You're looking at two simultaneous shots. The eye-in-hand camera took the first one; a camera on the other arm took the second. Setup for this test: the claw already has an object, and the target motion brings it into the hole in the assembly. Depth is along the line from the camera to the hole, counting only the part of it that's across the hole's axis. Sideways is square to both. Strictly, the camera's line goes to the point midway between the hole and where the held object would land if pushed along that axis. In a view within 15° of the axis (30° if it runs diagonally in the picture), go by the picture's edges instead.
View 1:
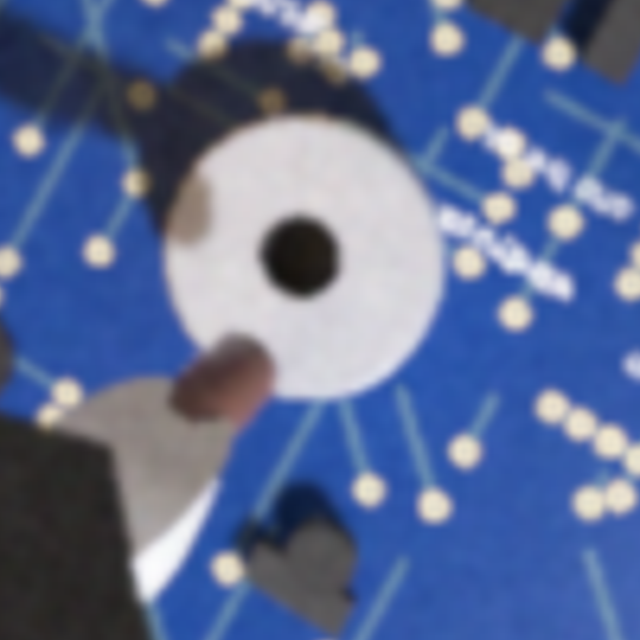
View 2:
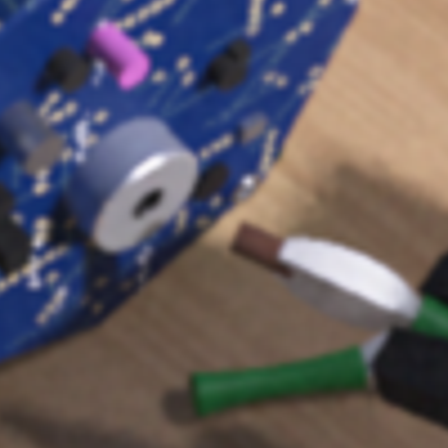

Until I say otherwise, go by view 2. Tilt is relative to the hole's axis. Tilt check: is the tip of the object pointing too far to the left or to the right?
left

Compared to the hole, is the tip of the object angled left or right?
Left.

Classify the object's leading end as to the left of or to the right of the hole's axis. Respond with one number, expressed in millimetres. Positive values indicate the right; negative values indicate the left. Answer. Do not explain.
6.0

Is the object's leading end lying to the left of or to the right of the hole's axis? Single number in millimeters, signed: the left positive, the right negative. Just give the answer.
-6.0

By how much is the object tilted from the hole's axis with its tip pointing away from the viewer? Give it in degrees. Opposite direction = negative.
-22

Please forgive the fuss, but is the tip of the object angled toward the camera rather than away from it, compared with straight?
Yes
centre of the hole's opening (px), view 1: [300, 256]
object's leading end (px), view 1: [245, 365]
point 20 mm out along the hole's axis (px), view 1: [264, 281]
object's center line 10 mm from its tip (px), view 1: [169, 440]
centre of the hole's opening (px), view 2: [148, 203]
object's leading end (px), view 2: [234, 235]
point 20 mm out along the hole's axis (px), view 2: [233, 293]
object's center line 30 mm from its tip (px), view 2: [422, 322]
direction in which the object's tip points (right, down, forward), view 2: [-0.90, -0.43, 0.11]
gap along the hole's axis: 12.5 mm
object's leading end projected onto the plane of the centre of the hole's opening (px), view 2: [181, 179]
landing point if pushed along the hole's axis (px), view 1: [269, 342]
